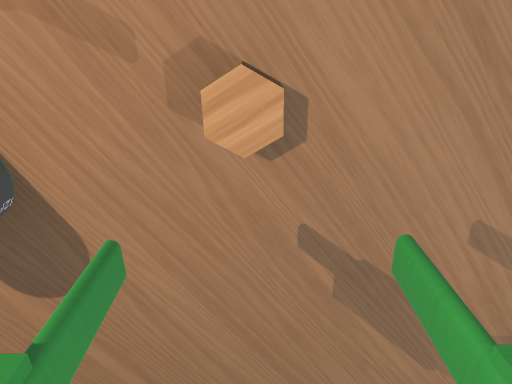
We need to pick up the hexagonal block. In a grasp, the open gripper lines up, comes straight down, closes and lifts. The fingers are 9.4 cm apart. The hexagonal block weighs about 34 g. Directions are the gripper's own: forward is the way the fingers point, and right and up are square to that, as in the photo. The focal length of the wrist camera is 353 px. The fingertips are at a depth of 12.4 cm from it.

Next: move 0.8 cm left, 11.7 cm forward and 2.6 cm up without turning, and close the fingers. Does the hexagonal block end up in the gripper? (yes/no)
yes

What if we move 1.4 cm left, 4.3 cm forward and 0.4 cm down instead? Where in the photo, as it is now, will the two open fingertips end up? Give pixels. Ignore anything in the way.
(126, 213) and (327, 209)
